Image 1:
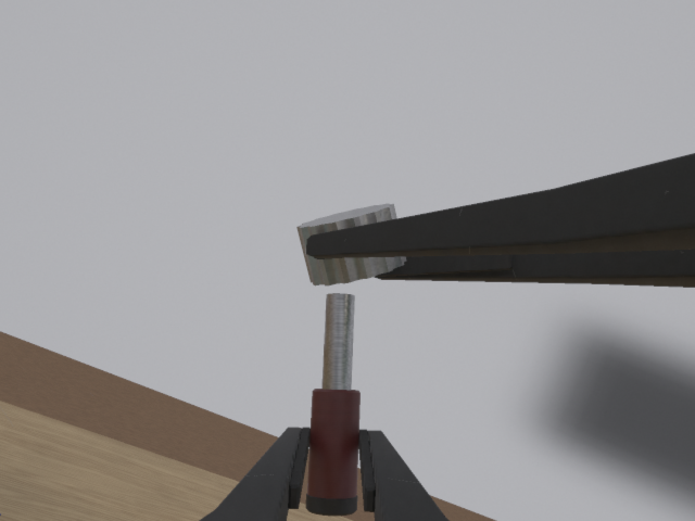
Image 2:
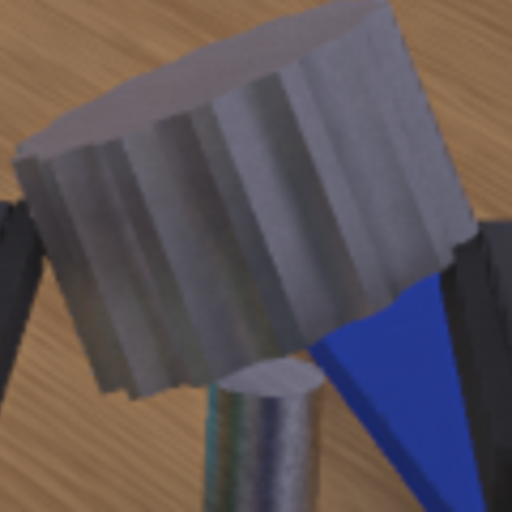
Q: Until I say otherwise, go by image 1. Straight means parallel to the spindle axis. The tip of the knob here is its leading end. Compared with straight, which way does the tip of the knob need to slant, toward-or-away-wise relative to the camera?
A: Toward the camera

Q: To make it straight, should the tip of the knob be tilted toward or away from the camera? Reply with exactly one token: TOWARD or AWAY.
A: TOWARD

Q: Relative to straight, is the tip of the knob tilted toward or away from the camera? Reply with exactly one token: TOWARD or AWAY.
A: AWAY

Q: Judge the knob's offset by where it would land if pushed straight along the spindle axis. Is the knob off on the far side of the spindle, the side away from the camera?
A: No

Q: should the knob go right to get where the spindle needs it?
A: no

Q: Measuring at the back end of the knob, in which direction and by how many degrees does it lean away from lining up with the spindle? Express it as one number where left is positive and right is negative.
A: +16°

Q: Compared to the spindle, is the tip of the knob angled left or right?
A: Right.

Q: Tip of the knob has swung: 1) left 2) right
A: 2
